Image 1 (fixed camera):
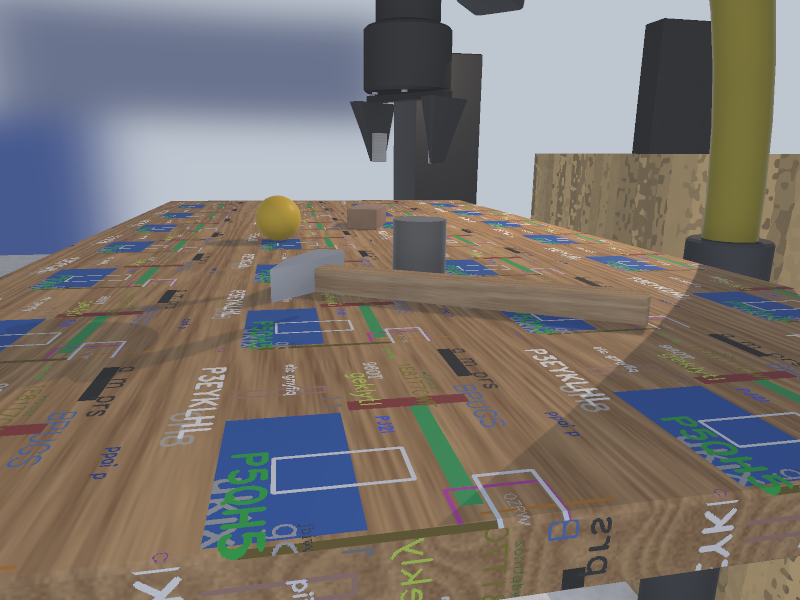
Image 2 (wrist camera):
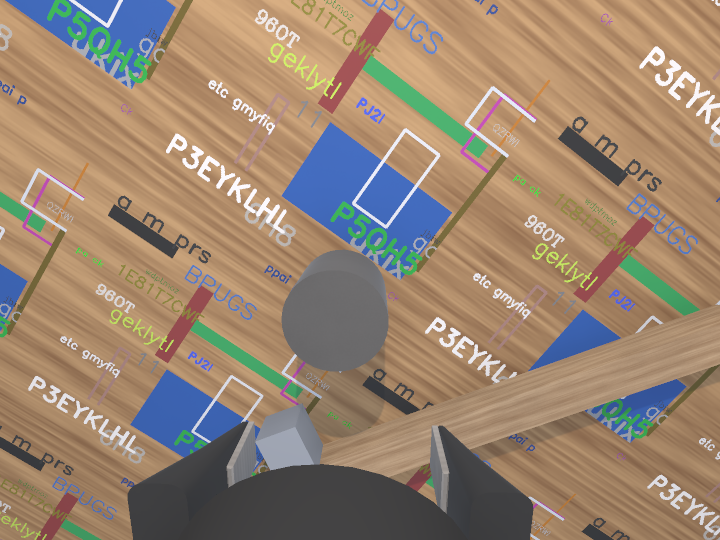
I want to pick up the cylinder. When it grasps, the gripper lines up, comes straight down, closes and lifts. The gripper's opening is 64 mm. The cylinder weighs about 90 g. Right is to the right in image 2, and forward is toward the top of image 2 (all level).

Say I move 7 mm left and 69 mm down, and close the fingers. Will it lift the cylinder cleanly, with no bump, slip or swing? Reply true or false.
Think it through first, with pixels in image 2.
Open fingertips: (277, 358) and (399, 361)
Their height above the table: 33 mm
Way in: clear.
The fingers overlap it by 18 mm from their tips.
They meet a corner or a slope.
That's too steep for friction to hold.
Answer: false
